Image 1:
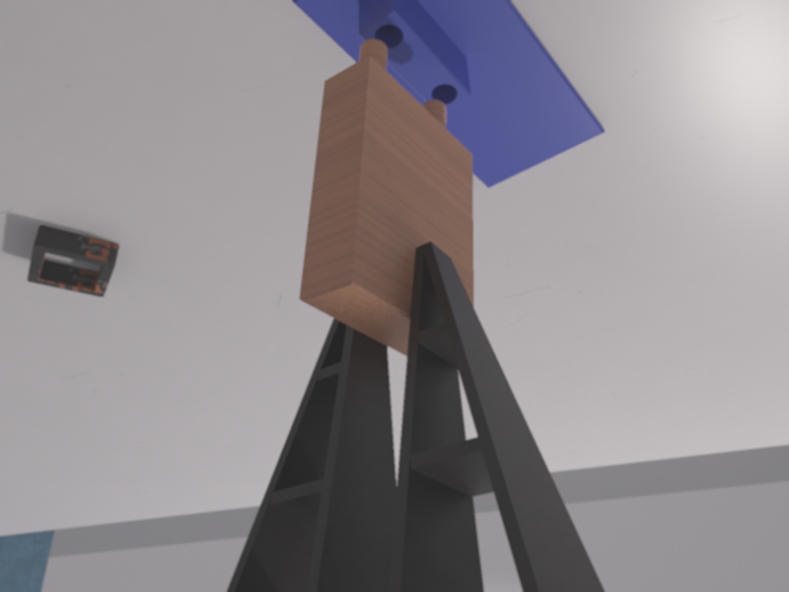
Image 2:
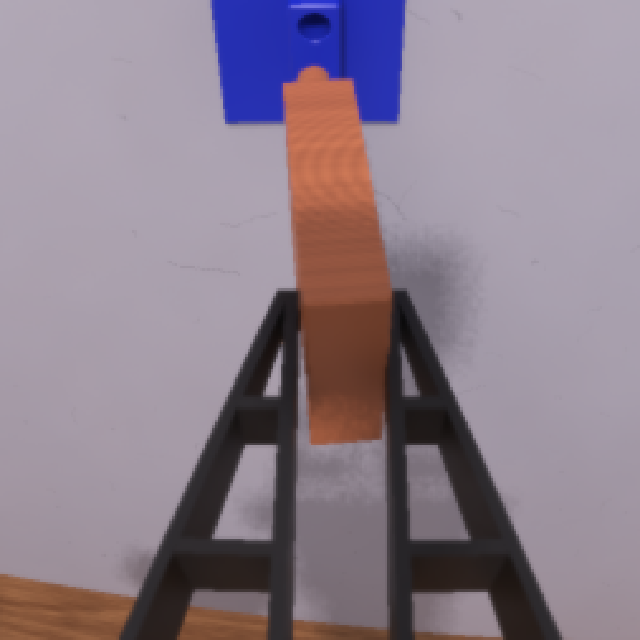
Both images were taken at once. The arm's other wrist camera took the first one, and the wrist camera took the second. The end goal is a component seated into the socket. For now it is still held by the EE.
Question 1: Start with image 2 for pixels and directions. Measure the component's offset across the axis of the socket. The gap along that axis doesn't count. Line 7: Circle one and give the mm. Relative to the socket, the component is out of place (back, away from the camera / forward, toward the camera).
Back, away from the camera, 5 mm

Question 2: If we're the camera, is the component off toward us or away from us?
away from us

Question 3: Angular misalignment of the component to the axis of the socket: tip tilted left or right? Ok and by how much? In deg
6° left

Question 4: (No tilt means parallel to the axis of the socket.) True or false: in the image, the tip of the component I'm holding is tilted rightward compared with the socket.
False

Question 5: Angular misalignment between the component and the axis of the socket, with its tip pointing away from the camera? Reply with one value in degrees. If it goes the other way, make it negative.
1

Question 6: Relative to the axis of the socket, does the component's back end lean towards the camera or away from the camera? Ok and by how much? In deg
1° towards
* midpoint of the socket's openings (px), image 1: (417, 67)
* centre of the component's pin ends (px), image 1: (405, 78)
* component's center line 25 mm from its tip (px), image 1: (400, 174)
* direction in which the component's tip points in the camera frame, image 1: [0.04, -0.89, 0.45]
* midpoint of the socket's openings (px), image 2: (315, 73)
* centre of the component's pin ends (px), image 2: (314, 122)
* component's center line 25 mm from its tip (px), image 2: (326, 215)
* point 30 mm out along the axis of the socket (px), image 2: (312, 180)
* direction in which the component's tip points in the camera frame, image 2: [-0.10, -0.79, 0.61]
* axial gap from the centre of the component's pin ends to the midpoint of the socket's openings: 8 mm
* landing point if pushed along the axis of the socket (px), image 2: (315, 95)
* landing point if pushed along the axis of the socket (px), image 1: (403, 51)
